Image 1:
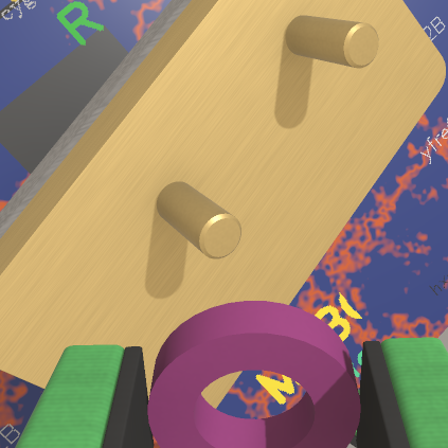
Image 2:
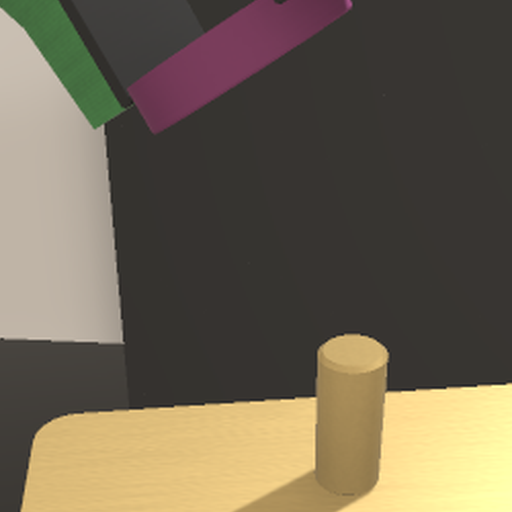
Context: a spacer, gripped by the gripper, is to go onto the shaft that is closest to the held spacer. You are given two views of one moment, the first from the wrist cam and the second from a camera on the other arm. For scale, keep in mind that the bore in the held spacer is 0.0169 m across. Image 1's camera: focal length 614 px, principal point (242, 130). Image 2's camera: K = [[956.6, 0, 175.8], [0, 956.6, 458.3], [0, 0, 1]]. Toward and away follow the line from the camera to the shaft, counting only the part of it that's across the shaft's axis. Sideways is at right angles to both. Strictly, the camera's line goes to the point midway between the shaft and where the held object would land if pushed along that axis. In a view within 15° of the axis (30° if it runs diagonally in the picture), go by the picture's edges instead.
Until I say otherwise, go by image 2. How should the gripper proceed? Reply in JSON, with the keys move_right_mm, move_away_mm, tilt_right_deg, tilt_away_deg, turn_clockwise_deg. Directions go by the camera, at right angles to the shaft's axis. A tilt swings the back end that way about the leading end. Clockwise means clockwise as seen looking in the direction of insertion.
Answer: {"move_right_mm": 14.4, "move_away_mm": -7.0, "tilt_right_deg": 29, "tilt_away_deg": -13, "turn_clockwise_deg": 0}
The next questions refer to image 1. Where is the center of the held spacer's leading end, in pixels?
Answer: (253, 378)
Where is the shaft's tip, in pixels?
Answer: (222, 237)
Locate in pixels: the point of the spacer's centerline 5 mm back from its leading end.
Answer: (253, 405)
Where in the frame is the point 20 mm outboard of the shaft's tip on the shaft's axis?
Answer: (274, 278)
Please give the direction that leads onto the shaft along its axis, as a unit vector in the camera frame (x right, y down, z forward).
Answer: [-0.51, -0.23, 0.83]
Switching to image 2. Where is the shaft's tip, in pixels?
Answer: (352, 350)
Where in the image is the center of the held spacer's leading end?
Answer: (250, 72)
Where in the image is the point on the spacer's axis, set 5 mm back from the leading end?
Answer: (231, 36)
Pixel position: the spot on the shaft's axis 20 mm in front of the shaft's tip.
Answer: (359, 221)
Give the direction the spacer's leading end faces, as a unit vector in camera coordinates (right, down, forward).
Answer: [0.52, 0.80, 0.31]
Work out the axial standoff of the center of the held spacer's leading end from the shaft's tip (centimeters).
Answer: 3.8
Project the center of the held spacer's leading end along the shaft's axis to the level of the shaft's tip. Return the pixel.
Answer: (256, 326)
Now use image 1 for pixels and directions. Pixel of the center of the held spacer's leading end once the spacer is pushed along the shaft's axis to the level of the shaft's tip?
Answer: (154, 271)
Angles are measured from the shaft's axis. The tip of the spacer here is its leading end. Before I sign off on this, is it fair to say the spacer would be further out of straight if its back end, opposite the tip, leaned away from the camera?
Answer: No
